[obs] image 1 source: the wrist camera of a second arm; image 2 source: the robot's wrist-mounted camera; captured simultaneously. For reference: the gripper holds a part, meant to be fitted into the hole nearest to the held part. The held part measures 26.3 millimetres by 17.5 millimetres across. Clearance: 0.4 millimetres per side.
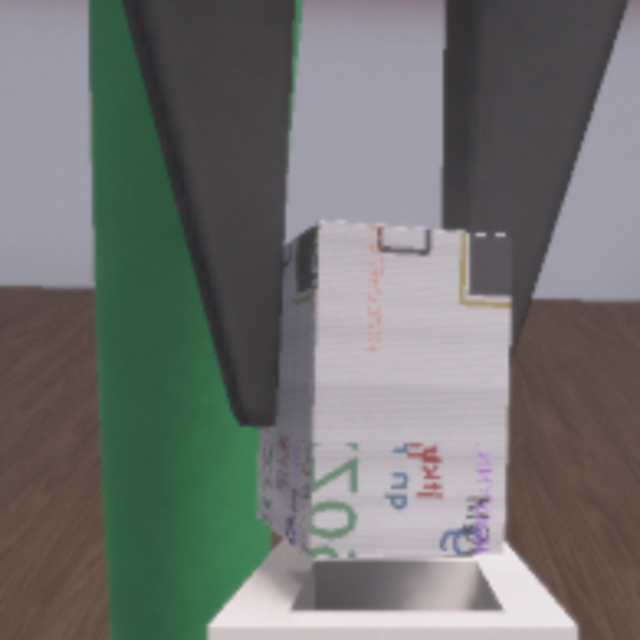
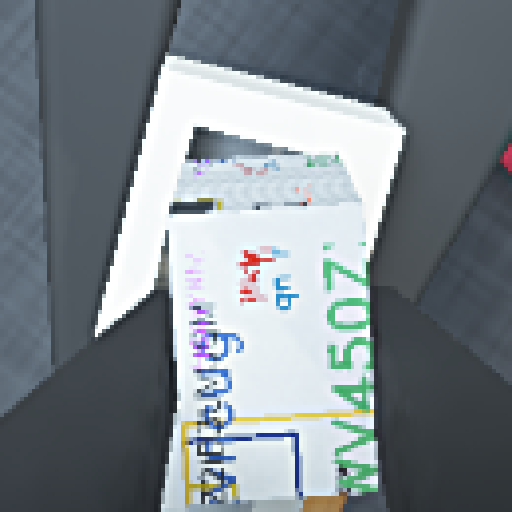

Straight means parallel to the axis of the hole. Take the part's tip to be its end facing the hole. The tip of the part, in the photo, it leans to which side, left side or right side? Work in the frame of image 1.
left
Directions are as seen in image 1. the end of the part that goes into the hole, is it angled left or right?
left
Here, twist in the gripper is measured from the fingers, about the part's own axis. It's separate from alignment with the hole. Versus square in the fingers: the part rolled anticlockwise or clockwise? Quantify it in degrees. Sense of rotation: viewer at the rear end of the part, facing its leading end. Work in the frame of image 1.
3° anticlockwise
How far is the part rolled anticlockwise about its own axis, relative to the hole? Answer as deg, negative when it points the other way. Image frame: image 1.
18
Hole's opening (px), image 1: (396, 582)
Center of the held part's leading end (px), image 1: (367, 534)
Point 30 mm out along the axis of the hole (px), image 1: (396, 280)
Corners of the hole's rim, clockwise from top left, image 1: (314, 561), (477, 561), (505, 611), (288, 611)
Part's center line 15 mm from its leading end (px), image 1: (371, 382)
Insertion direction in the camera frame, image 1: [0.00, 1.00, -0.02]
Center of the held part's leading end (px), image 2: (266, 271)
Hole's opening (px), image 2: (240, 254)
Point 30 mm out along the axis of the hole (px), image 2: (248, 345)
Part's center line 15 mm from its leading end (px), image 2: (270, 311)
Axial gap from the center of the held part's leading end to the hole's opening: 0.005 m
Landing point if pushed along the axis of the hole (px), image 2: (264, 259)
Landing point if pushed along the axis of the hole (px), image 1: (367, 583)
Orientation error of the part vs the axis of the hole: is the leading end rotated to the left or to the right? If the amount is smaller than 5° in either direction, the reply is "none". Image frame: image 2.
none
